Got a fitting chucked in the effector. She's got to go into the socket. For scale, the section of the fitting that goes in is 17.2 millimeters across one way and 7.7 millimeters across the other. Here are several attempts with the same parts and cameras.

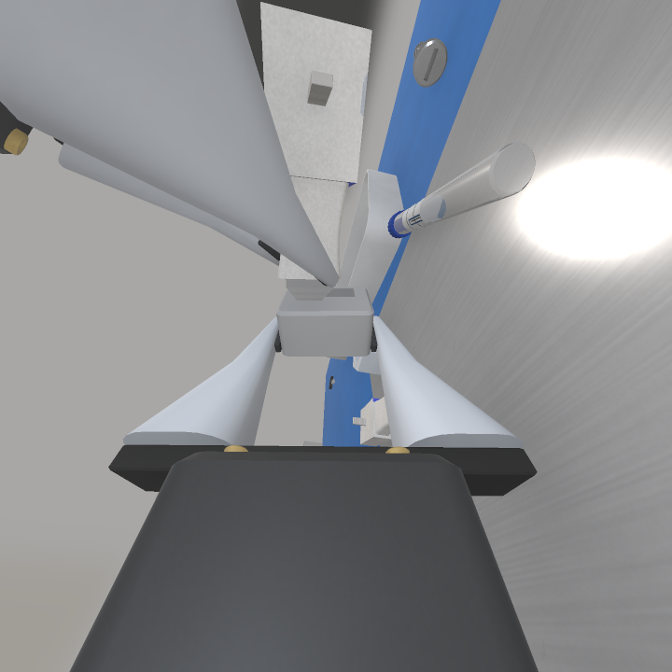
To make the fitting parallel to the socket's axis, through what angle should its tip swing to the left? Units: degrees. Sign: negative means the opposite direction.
-5
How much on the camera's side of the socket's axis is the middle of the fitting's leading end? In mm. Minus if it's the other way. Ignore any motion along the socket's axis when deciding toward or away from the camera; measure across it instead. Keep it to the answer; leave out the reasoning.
12
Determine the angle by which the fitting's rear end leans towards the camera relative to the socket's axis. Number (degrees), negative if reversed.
-7
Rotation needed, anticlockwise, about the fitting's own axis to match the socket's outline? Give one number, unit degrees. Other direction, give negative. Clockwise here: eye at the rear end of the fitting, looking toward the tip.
-12
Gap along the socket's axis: 3 mm

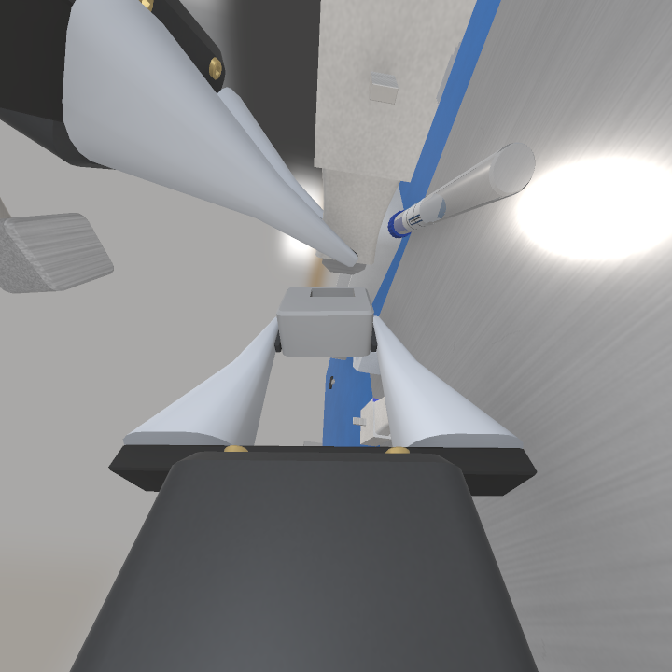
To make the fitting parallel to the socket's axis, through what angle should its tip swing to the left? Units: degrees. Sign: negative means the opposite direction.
-8
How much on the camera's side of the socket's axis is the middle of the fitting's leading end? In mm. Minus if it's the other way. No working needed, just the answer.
-1
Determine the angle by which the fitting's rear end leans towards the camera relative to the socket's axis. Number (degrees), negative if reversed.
25
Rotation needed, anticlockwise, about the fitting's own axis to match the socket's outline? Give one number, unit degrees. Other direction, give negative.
2
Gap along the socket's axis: 10 mm

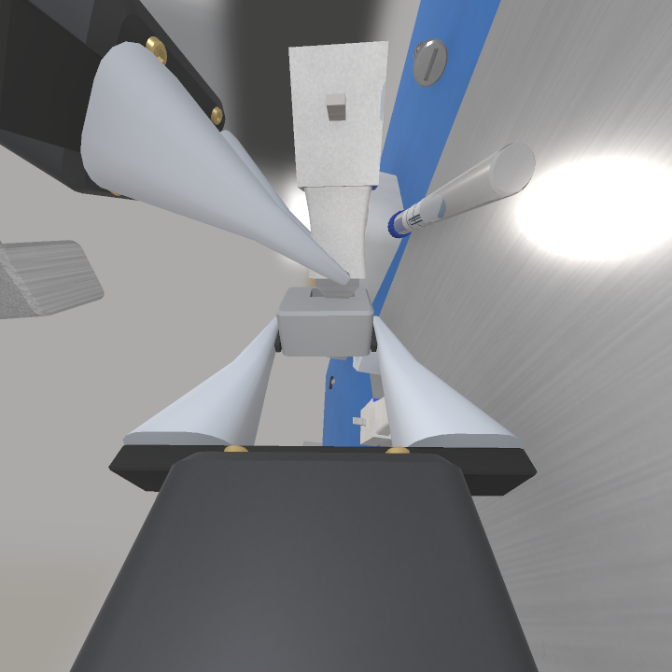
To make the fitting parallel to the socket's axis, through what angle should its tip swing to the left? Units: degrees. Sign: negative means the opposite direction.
0
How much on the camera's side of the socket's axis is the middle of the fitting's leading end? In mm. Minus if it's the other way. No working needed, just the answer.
6
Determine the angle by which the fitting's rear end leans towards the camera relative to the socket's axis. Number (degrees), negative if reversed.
-7
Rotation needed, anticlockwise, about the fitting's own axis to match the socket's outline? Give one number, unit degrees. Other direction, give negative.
3
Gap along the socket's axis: 0 mm

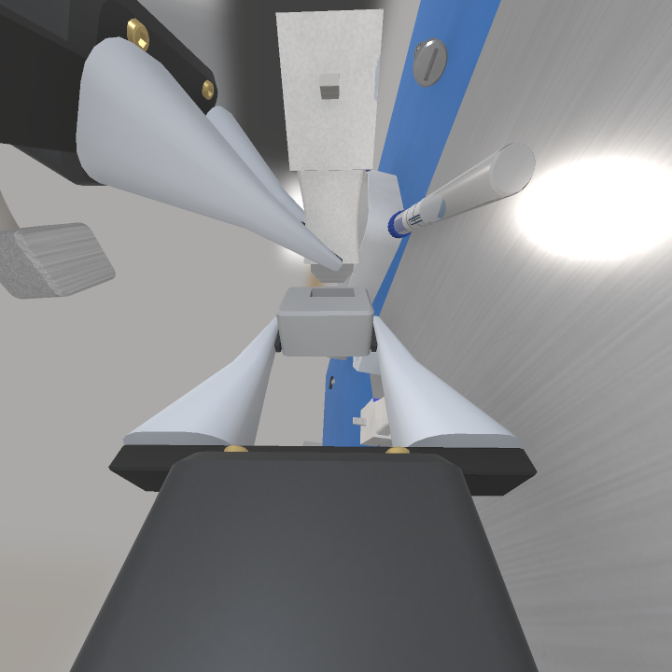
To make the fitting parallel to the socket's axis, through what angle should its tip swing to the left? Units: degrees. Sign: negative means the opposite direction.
0
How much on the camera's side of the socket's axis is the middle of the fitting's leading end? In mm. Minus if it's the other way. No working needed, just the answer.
0
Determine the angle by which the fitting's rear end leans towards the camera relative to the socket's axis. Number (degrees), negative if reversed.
0
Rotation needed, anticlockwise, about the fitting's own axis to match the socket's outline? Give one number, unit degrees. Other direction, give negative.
0
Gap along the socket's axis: 5 mm

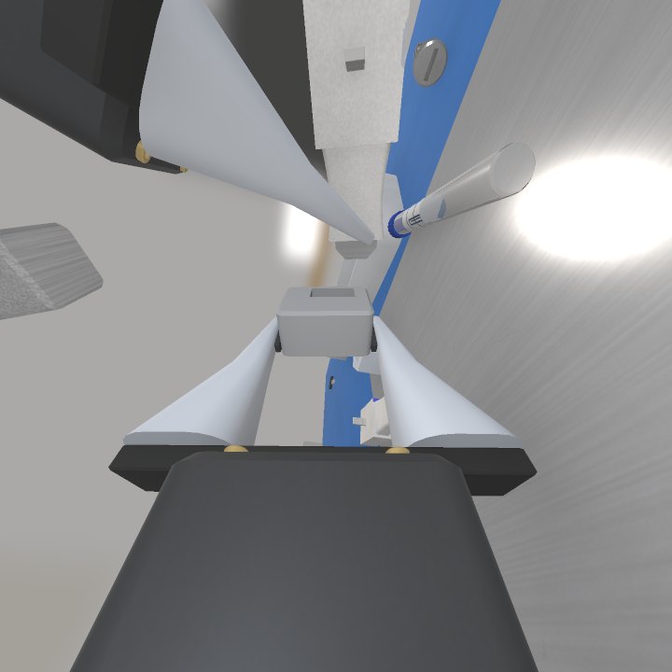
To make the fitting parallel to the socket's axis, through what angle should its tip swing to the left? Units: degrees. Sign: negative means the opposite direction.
3
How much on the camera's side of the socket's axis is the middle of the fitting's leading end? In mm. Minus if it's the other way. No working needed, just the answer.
-10
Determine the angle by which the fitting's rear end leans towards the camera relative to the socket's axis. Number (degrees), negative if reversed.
6
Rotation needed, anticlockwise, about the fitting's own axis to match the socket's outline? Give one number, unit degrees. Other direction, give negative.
5
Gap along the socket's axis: 13 mm

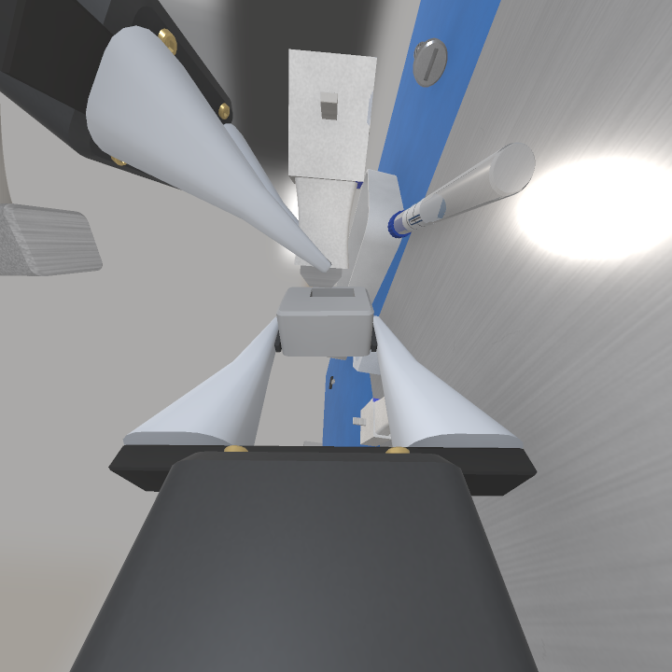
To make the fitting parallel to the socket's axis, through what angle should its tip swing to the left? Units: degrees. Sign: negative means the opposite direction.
-5
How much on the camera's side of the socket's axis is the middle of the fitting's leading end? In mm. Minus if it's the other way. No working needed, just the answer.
0
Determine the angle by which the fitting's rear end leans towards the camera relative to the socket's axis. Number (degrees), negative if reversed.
-10
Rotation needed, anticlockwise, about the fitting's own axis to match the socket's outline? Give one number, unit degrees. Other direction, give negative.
0
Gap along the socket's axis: 3 mm
